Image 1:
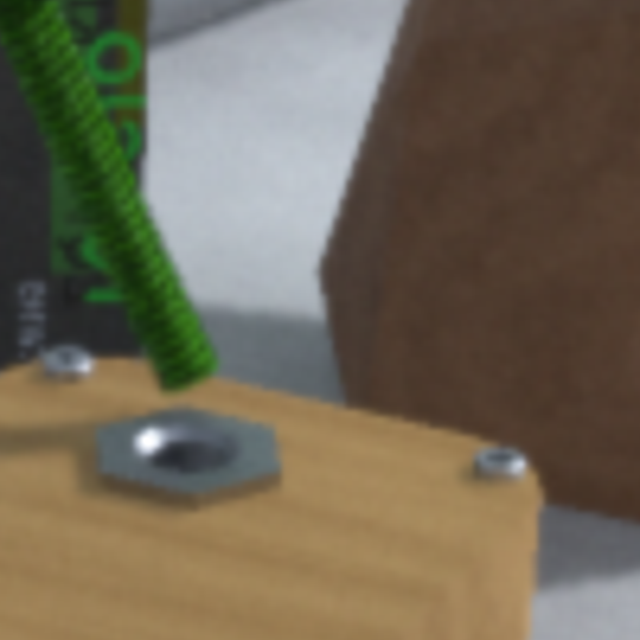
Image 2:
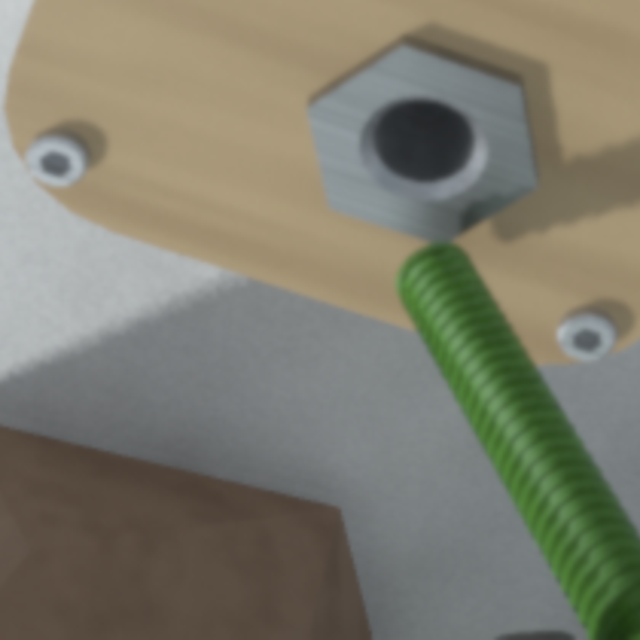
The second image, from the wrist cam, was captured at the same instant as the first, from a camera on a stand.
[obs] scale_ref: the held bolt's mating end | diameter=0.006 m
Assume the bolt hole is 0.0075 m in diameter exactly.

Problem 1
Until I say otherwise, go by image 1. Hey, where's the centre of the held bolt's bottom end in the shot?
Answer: x=190, y=377

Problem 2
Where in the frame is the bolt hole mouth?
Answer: x=188, y=449

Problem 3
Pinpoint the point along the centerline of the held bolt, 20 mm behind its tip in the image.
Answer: x=94, y=166

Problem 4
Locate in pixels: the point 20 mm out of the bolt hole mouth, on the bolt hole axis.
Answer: x=194, y=220

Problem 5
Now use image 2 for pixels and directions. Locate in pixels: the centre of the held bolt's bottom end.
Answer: x=431, y=272

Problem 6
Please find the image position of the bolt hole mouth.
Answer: x=423, y=148

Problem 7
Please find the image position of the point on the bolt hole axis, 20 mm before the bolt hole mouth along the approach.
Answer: x=394, y=338

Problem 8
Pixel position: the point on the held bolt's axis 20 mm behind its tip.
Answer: x=540, y=458

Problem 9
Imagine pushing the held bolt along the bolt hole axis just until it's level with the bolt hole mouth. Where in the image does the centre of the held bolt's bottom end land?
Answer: x=433, y=252

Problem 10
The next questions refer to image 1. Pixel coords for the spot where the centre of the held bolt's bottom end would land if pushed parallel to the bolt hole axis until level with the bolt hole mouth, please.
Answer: x=189, y=403

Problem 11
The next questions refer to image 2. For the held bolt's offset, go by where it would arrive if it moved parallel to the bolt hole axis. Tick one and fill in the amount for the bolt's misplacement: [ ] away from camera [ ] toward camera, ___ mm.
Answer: Away from camera, 9 mm

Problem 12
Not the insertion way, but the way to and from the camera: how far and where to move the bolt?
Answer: 9 mm closer to the camera

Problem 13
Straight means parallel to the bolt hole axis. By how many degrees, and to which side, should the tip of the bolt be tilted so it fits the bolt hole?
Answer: 25.9° to the right

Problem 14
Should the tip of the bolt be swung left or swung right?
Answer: It should be swung right.
